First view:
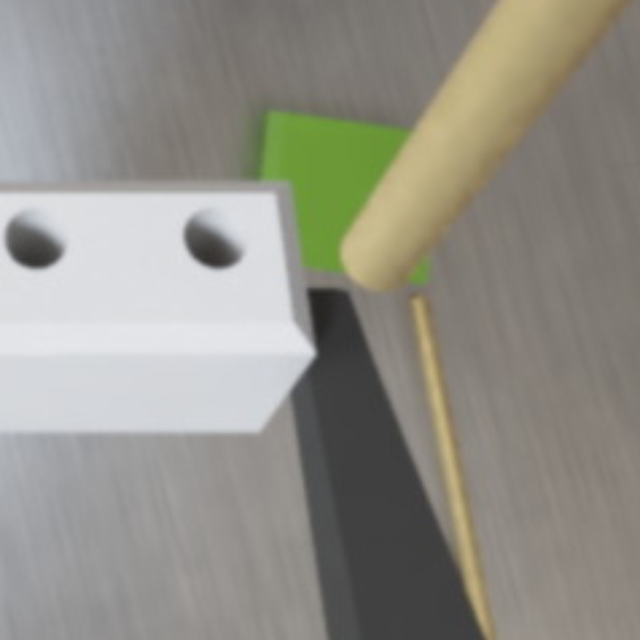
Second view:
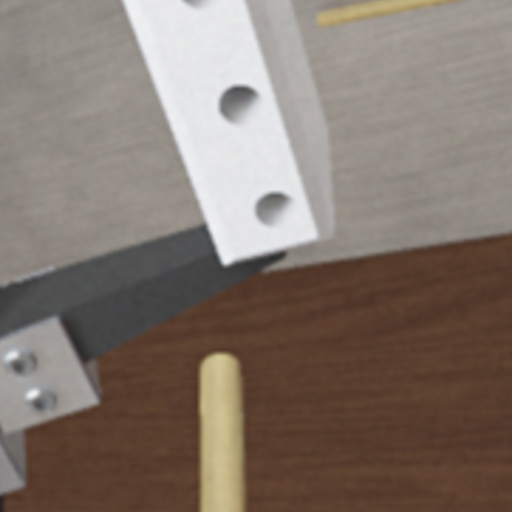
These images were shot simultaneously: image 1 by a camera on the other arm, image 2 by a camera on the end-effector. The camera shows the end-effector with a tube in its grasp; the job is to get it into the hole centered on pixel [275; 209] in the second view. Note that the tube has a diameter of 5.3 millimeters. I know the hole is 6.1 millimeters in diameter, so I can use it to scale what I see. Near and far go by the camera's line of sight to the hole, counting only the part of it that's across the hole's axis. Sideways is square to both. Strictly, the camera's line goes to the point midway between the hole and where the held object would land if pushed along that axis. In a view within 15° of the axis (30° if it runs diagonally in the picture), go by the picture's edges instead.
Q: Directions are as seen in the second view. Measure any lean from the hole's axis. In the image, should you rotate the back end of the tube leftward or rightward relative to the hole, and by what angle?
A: Leftward, 2°

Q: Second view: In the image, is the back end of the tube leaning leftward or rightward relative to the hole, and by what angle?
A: Rightward, 2°

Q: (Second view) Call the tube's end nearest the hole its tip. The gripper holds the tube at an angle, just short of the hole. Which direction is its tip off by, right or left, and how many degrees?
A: Left, 2 degrees

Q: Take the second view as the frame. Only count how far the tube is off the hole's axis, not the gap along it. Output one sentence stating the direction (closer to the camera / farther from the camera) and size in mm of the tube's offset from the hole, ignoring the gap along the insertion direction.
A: The tube is 10.3 mm farther from the camera.

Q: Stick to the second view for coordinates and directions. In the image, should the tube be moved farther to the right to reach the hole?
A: Yes
